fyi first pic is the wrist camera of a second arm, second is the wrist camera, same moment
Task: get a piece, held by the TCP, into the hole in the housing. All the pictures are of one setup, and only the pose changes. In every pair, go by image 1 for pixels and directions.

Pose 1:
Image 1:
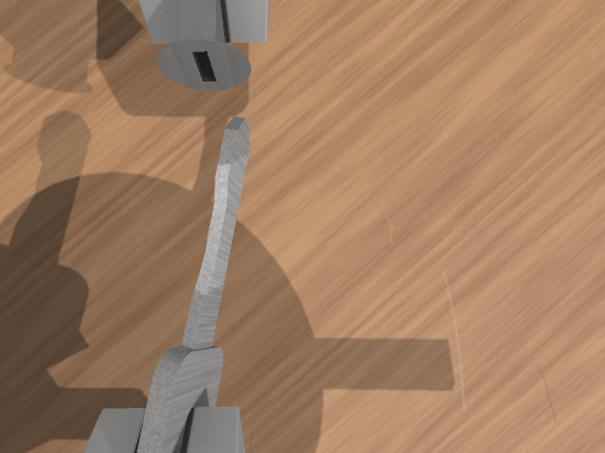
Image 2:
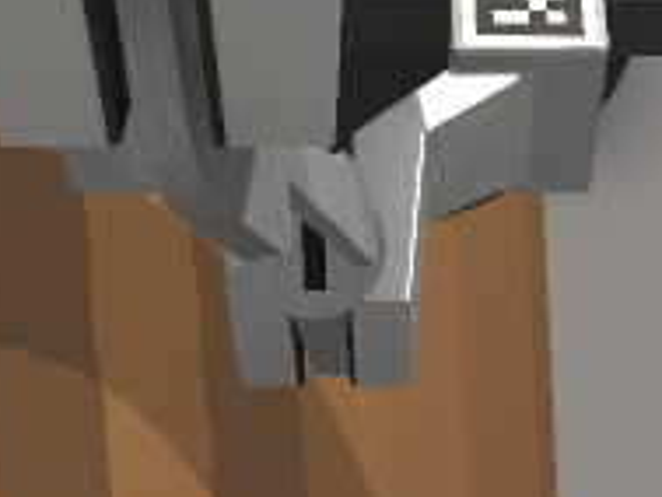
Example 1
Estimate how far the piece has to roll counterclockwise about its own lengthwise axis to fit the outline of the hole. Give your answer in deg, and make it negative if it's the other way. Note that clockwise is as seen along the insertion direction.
-7
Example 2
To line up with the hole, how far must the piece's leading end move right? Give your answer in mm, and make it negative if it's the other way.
-5.5
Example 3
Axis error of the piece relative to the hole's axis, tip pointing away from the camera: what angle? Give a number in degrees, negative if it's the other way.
-5
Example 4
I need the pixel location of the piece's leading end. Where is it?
(241, 120)
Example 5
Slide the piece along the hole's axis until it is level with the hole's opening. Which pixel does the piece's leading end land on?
(241, 69)

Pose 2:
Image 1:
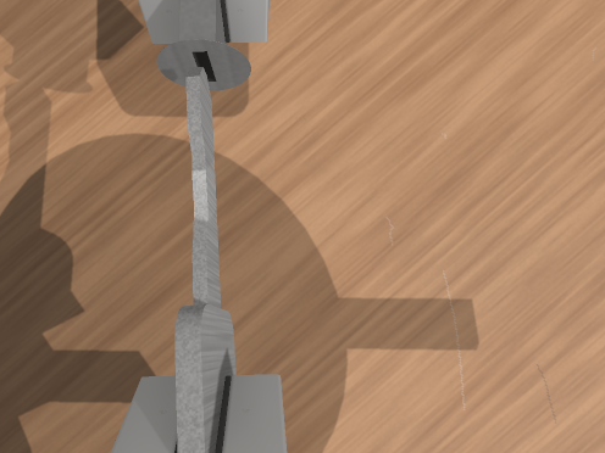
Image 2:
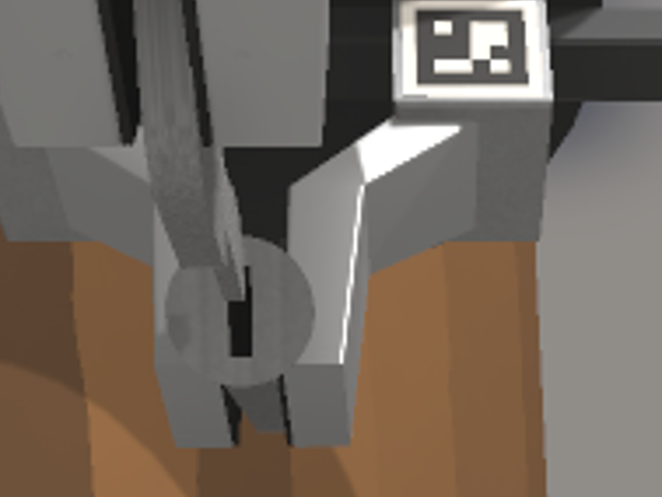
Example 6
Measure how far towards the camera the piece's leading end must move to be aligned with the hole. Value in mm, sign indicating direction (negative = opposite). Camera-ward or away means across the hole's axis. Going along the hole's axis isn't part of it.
-3.4
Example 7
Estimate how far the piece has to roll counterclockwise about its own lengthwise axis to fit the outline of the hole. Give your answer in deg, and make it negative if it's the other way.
-3
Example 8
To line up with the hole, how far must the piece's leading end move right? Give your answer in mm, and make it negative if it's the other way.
0.9
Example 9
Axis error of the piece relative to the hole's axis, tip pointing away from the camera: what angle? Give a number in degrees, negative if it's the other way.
1
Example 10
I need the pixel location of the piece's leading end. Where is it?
(198, 71)
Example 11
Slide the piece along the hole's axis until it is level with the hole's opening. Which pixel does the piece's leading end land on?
(199, 53)

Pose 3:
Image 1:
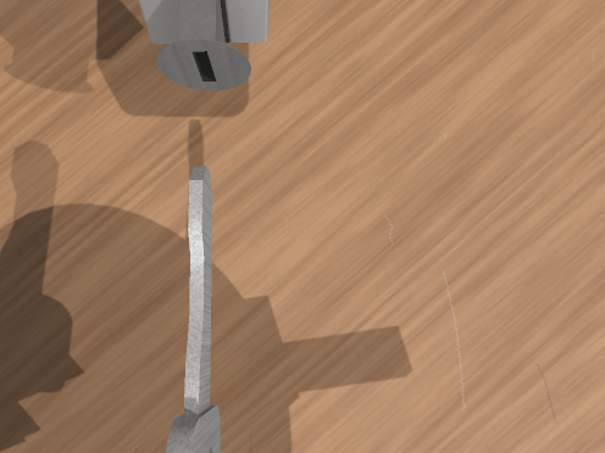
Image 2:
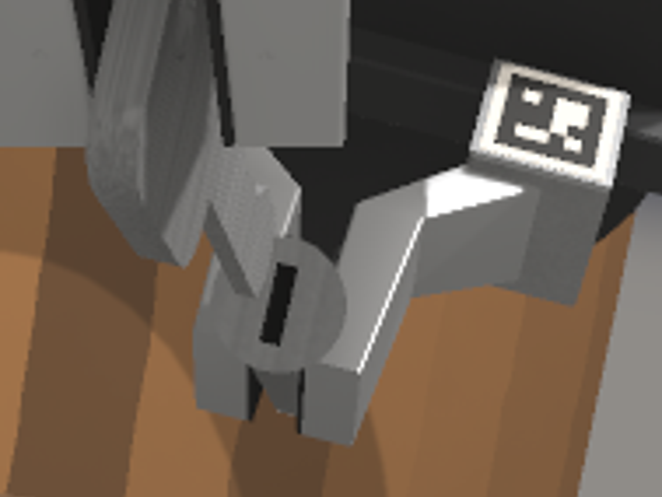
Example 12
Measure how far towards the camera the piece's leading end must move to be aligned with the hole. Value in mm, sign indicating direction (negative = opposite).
0.1
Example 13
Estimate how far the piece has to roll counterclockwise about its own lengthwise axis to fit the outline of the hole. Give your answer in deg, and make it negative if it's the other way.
0
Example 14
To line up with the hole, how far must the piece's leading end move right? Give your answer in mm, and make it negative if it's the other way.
0.1
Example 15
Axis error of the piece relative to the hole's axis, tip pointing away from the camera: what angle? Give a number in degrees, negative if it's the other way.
0
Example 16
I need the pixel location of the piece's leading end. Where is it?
(201, 168)
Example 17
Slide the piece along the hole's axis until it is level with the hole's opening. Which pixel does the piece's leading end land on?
(203, 67)

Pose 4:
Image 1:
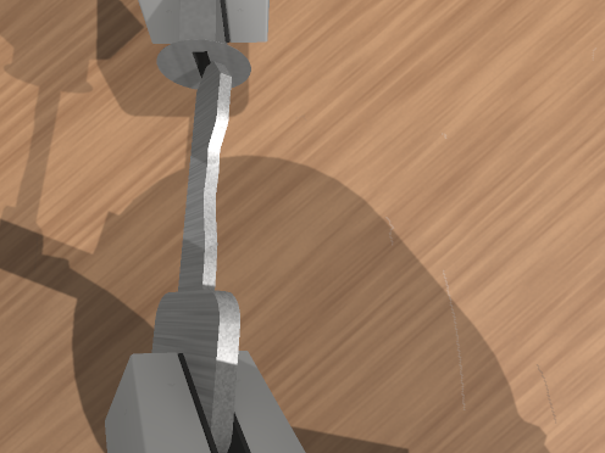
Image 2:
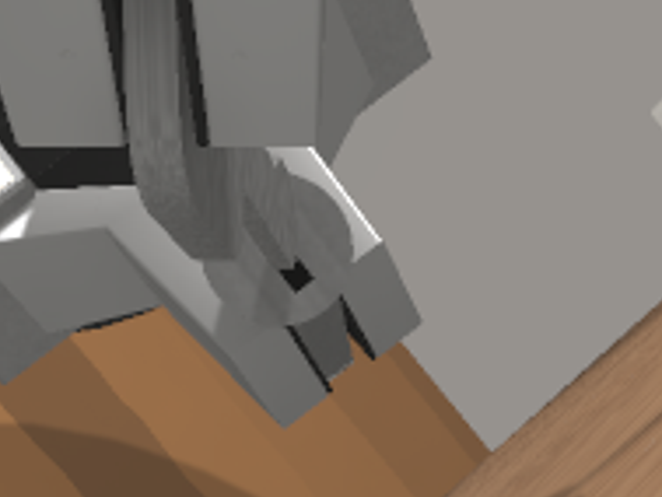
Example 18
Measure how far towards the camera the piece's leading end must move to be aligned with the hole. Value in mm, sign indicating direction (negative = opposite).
-1.0
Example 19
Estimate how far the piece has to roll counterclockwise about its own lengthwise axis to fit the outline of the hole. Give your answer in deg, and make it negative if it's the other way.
37
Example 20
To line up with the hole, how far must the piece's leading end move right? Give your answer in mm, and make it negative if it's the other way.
-1.6
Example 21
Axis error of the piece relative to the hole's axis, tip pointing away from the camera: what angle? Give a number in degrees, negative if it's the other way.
-2
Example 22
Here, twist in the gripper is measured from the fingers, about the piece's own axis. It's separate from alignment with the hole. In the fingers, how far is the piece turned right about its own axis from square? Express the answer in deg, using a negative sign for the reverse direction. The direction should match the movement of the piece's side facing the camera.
0
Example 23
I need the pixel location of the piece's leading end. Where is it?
(215, 66)
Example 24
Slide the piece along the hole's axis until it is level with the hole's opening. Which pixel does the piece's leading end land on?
(215, 64)

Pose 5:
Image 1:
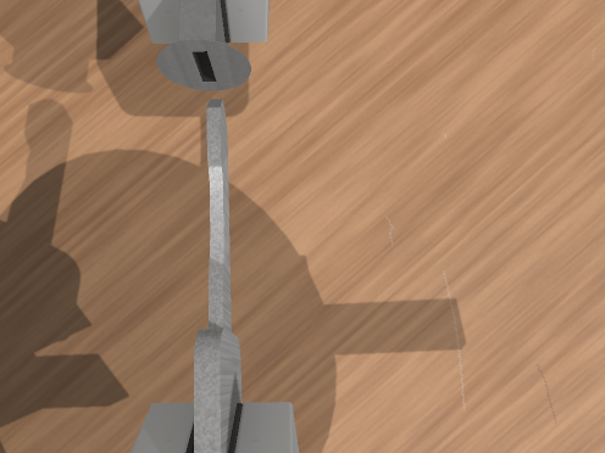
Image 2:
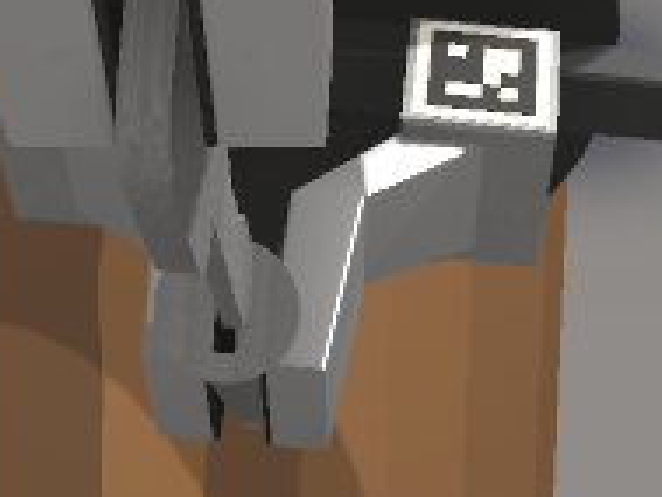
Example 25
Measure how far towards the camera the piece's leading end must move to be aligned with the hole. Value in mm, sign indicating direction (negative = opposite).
-0.5
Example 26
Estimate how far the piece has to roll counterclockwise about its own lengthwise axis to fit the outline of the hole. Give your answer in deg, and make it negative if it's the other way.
0
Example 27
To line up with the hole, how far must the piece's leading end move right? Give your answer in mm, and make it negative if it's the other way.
-1.9
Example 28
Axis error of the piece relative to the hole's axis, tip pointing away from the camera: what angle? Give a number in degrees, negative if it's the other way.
4
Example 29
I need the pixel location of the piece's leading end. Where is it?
(217, 103)
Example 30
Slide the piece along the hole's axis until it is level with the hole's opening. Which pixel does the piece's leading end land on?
(217, 66)

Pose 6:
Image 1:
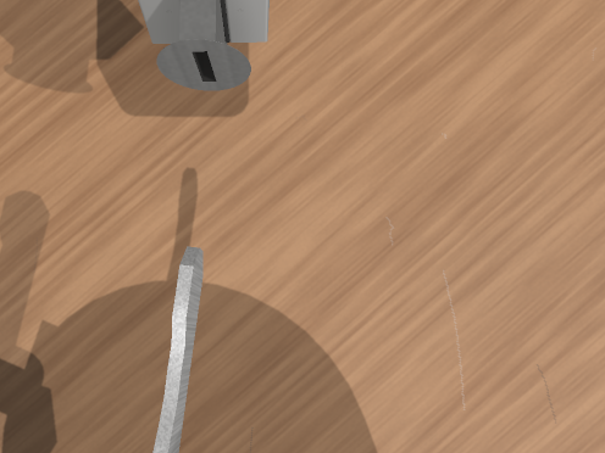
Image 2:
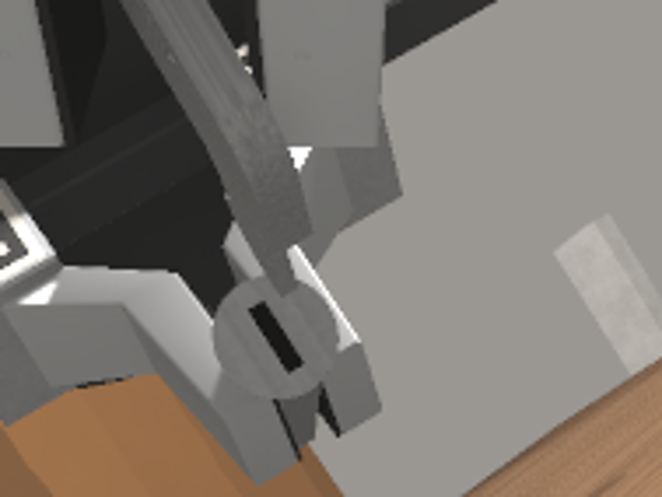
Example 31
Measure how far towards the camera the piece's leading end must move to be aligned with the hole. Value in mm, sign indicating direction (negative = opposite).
1.0
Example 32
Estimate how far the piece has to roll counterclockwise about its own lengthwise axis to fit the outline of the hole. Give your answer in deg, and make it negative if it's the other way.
1
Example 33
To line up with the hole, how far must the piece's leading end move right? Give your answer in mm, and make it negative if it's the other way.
0.8
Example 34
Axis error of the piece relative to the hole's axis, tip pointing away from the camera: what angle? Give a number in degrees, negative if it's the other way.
-2
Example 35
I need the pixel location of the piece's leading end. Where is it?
(195, 248)
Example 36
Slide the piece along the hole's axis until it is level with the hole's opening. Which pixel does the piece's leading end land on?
(199, 70)
